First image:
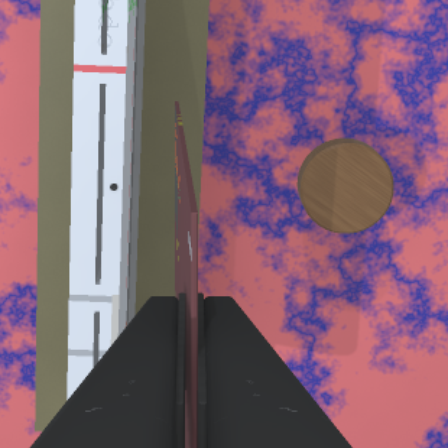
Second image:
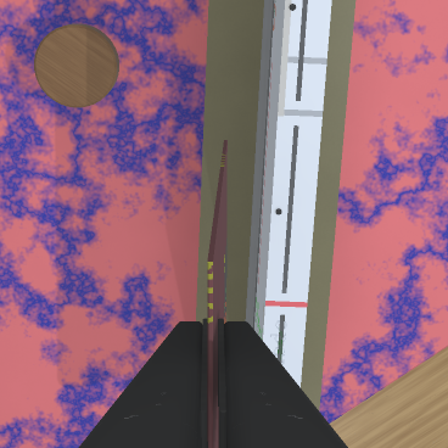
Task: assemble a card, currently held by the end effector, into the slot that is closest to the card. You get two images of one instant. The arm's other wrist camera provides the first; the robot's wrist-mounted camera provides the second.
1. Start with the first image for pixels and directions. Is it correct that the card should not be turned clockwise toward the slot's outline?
No
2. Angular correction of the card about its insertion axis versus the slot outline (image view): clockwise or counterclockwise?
clockwise
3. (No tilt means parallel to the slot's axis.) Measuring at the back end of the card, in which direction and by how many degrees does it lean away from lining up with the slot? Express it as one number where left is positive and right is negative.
-2°
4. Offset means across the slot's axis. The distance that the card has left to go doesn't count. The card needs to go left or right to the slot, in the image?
Left
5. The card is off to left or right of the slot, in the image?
Right
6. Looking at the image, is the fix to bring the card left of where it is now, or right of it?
The fix is to bring it left.
